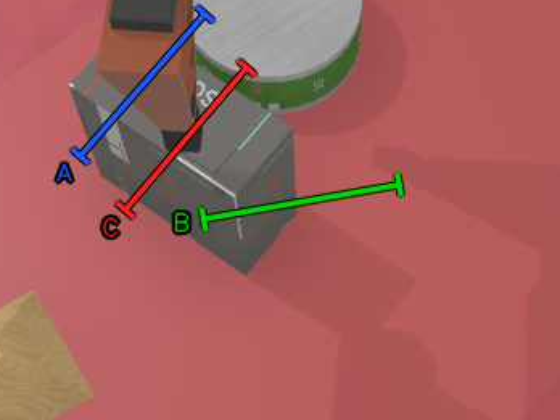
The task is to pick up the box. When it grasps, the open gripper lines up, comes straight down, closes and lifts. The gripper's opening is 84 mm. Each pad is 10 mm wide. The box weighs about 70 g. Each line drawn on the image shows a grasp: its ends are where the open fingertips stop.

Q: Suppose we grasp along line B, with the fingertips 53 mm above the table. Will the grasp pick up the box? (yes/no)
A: no
